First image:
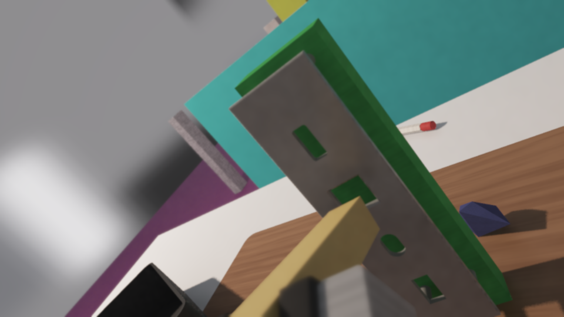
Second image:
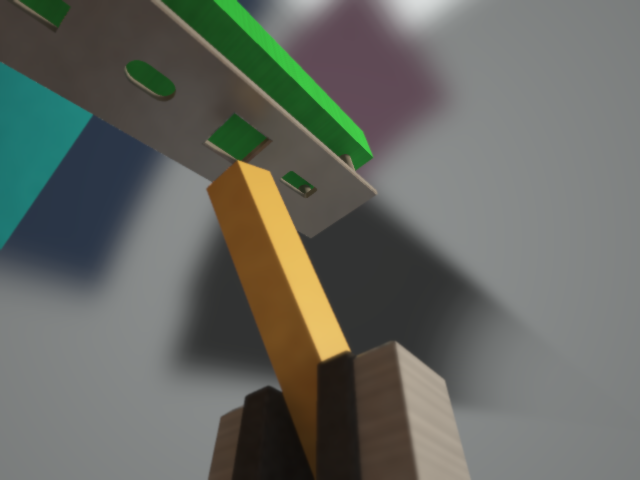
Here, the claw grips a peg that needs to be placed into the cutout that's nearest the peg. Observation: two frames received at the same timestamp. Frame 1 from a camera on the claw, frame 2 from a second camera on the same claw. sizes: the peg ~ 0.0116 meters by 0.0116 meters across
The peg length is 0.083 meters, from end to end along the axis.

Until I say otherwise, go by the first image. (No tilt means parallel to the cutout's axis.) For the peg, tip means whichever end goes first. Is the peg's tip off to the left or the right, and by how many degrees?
The right, 13°
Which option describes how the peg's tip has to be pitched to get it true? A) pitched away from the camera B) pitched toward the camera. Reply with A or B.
B
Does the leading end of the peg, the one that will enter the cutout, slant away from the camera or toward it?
away
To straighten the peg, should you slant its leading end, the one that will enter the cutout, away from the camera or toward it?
toward
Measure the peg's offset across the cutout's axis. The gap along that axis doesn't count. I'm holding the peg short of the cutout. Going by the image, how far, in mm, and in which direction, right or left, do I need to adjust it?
1 mm, left
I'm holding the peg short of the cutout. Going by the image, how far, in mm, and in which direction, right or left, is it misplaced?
1 mm, right
